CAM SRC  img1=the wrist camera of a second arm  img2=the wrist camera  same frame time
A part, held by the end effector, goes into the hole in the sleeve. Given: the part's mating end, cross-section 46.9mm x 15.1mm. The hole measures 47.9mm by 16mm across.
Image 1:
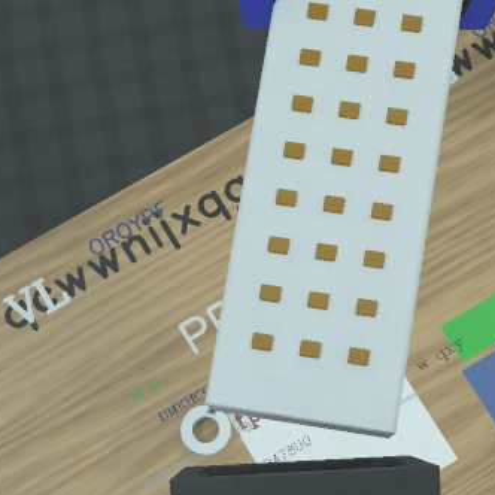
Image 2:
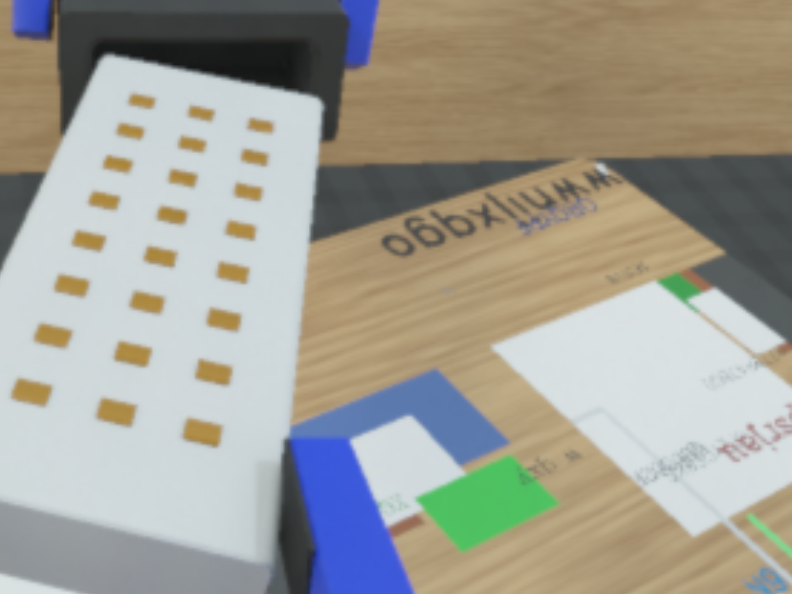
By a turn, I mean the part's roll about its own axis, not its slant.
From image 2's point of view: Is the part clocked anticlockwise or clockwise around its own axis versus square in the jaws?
clockwise
